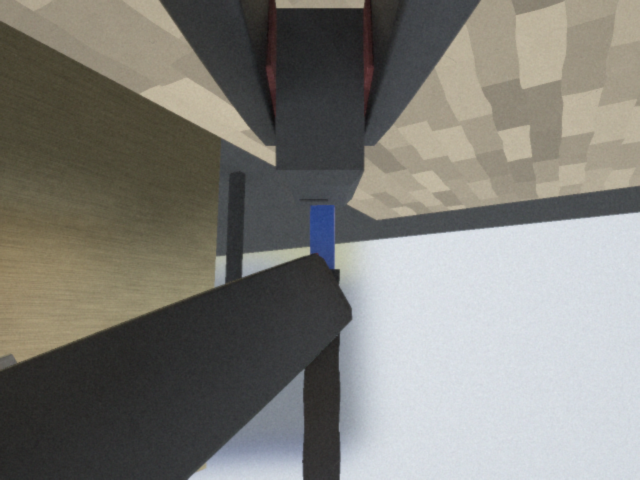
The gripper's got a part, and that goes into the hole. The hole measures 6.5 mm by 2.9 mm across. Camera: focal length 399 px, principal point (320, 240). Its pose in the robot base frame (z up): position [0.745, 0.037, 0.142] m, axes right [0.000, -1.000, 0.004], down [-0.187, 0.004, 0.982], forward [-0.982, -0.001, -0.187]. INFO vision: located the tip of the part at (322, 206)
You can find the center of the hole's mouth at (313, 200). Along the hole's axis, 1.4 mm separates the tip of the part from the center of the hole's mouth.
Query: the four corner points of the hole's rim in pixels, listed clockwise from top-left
(299, 198), (326, 198), (326, 201), (300, 201)
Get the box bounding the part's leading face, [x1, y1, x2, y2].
[310, 204, 334, 207]
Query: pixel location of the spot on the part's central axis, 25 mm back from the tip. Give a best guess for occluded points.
(322, 309)
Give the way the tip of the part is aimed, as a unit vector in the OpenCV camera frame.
[0.00, -0.99, 0.17]
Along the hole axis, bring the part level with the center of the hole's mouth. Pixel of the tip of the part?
(322, 200)
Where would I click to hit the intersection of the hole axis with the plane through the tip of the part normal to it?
(313, 205)
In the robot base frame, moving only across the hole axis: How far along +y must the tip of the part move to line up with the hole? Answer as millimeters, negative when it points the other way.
2.3
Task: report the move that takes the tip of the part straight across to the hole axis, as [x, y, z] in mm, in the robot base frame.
[0.9, 2.3, 0.1]
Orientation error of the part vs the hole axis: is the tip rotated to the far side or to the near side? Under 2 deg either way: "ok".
Far side
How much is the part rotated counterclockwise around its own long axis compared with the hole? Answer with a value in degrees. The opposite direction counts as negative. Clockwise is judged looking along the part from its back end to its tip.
4
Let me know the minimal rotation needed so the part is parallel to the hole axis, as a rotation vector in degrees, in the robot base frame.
[0, -5, 0]
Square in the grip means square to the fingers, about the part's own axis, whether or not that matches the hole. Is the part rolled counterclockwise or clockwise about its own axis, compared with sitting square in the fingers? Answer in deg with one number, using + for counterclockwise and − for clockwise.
16
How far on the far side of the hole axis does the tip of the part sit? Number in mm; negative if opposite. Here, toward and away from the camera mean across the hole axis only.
0.9
